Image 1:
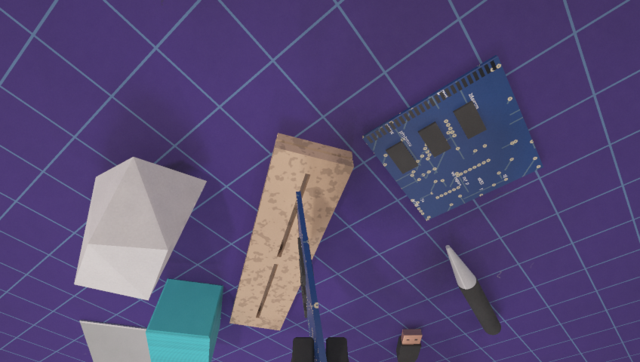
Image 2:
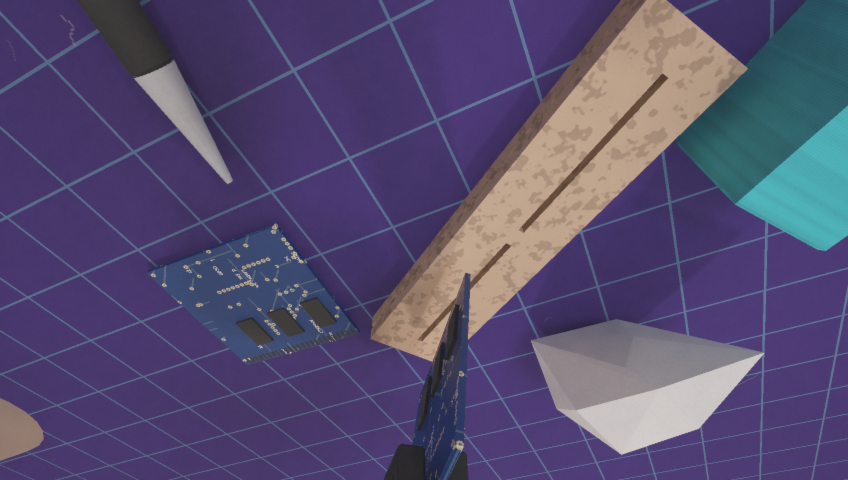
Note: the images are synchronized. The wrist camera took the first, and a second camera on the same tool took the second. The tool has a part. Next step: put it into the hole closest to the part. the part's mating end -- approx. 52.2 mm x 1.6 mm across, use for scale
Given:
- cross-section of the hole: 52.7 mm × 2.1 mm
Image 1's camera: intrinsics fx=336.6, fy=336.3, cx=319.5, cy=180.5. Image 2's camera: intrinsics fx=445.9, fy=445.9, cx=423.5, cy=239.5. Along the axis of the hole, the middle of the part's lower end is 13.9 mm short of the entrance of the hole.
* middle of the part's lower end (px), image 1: [300, 234]
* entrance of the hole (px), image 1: [291, 219]
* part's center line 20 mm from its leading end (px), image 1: [307, 282]
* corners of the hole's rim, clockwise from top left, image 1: [305, 173], [310, 175], [281, 257], [276, 256]
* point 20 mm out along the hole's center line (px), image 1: [288, 256]
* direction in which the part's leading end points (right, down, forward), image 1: [-0.15, -0.73, 0.67]
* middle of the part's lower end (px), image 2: [443, 339]
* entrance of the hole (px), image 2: [459, 297]
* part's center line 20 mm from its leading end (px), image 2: [437, 388]
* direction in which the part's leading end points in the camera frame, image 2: [0.11, -0.47, 0.87]
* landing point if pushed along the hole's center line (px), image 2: [441, 306]
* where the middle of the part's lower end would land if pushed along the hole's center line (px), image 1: [302, 210]
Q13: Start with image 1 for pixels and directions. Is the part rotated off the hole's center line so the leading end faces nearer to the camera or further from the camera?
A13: nearer
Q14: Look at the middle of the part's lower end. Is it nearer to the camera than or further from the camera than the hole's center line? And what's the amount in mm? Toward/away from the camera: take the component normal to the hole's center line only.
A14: nearer, 6.3 mm
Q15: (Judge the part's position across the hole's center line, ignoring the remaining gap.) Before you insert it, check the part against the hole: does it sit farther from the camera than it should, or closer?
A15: Closer
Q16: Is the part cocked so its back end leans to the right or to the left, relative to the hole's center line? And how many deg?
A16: right, 10 deg
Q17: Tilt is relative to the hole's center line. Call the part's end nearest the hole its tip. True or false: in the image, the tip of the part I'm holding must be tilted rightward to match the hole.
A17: True
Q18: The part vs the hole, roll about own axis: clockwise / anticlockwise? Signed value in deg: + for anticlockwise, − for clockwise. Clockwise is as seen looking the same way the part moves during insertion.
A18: +17
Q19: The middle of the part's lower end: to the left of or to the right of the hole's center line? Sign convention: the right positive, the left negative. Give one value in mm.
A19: +4.0
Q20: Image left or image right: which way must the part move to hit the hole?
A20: Image left
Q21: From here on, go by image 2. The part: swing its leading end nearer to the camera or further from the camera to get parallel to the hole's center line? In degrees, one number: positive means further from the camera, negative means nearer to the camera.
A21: -11
